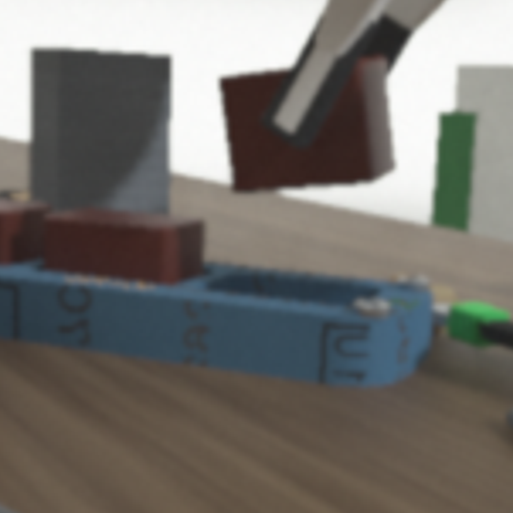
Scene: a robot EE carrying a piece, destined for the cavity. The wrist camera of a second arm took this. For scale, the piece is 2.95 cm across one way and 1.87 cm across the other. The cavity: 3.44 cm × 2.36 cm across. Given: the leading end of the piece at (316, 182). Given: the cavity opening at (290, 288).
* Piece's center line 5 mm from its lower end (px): (313, 157)
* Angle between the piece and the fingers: 37 deg
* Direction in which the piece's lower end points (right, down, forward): [0.11, 0.97, 0.20]
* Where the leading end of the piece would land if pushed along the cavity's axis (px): (310, 290)
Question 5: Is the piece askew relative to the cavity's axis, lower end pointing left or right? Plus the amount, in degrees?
Right, 10 deg
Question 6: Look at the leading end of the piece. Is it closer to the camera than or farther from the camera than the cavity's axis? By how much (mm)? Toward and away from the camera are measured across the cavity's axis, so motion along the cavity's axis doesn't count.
Can't tell exactly from this view: somewhere between 8 mm closer and 8 mm farther. I'd look again from closer, or from another side.
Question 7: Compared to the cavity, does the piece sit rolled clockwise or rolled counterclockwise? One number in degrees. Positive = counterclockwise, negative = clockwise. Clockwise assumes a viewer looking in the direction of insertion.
0
